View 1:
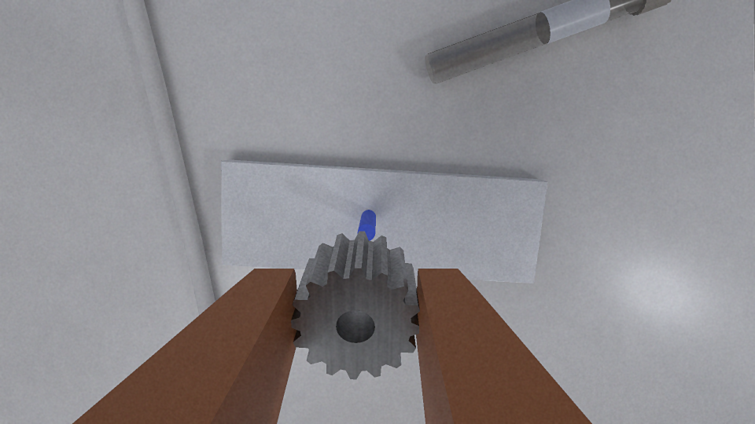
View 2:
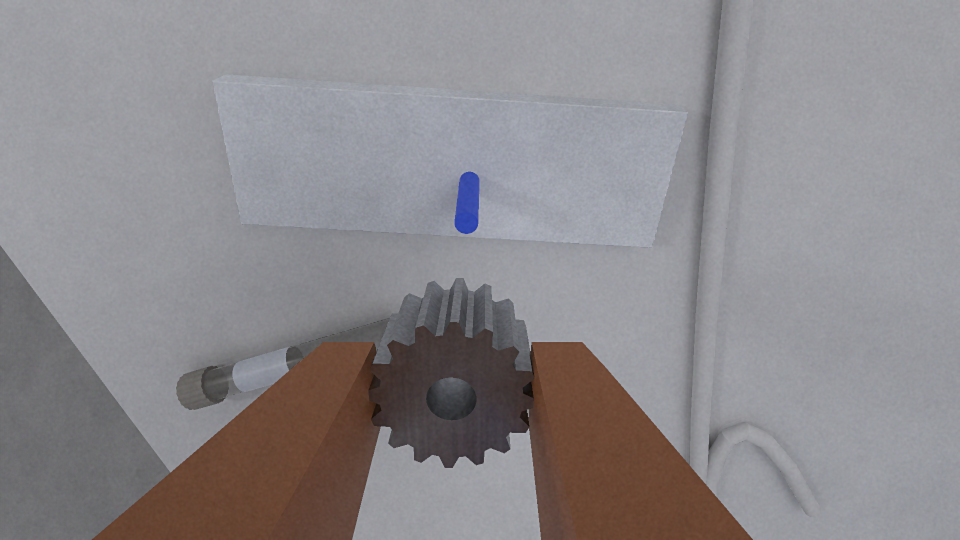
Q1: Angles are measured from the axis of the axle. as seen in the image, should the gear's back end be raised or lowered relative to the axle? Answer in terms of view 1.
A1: it should be raised.

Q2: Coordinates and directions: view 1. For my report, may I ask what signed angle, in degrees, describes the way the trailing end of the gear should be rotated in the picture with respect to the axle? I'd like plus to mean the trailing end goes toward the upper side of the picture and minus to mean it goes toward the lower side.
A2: +11°

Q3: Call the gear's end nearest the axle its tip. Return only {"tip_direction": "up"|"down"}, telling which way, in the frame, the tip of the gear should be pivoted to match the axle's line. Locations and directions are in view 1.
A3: {"tip_direction": "down"}
